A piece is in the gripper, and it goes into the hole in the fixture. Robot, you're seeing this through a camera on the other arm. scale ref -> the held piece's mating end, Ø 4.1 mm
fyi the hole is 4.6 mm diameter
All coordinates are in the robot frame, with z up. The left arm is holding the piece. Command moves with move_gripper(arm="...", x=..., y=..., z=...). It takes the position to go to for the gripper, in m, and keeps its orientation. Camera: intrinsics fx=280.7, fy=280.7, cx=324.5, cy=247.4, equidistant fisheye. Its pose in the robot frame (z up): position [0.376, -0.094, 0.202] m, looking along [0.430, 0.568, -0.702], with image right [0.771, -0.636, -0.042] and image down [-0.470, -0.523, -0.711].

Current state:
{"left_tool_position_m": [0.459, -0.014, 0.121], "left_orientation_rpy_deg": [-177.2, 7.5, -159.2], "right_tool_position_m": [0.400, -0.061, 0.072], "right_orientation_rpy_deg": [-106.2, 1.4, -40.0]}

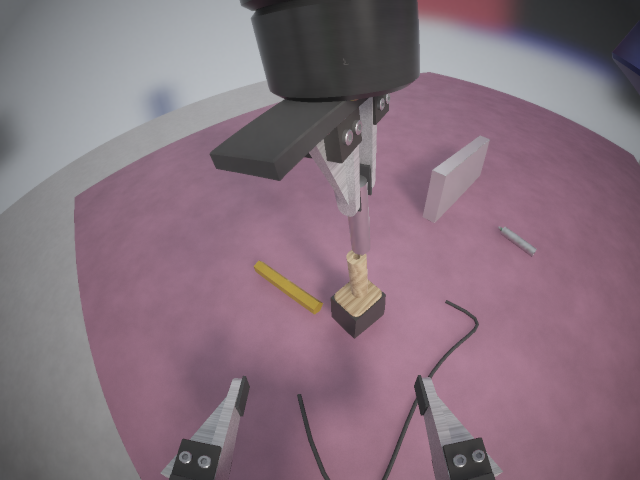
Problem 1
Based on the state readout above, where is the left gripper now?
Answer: [0.459, -0.014, 0.121]

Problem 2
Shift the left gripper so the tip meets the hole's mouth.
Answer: move_gripper(arm="left", x=0.458, y=-0.011, z=0.117)

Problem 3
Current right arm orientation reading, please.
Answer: [-106.2, 1.4, -40.0]

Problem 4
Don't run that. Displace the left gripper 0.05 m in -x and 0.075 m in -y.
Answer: move_gripper(arm="left", x=0.409, y=-0.089, z=0.121)
